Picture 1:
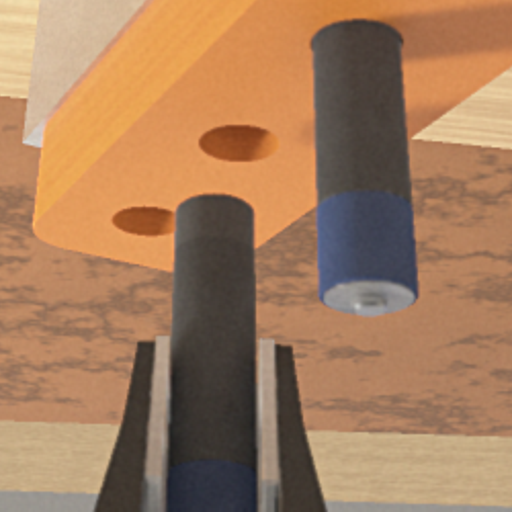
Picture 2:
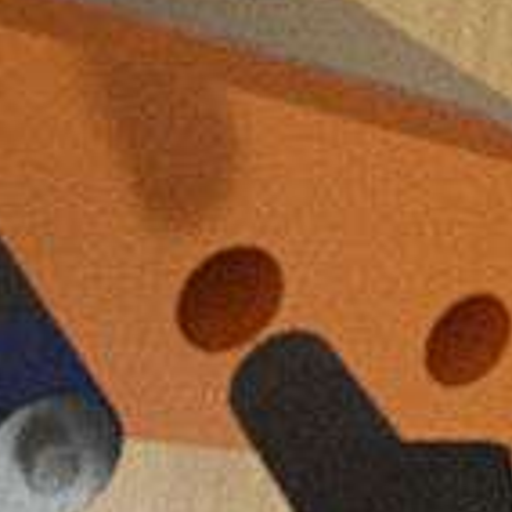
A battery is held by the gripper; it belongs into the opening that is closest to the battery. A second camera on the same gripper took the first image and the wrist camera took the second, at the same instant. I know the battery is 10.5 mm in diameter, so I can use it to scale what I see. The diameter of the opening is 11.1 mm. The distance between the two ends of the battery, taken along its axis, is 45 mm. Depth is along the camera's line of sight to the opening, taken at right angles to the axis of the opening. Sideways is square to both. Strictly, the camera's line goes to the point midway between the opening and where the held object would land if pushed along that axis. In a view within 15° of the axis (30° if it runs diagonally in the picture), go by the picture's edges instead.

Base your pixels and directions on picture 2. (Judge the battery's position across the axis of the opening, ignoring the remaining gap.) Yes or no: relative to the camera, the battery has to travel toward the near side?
Yes
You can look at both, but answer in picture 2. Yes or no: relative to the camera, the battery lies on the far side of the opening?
Yes
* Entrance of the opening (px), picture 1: [239, 143]
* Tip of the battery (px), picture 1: [214, 211]
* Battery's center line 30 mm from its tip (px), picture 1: [212, 440]
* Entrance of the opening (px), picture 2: [230, 299]
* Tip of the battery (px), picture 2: [282, 380]
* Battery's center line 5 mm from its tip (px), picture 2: [303, 411]
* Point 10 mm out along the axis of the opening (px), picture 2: [278, 353]
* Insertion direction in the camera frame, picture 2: [-0.51, -0.29, 0.81]
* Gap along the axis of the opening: 9.8 mm
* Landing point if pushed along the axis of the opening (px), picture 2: [236, 326]
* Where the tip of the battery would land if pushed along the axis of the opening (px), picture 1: [216, 144]
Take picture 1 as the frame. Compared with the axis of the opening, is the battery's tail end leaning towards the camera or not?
Yes
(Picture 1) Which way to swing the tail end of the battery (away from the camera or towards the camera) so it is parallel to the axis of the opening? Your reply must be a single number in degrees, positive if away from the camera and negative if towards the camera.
5
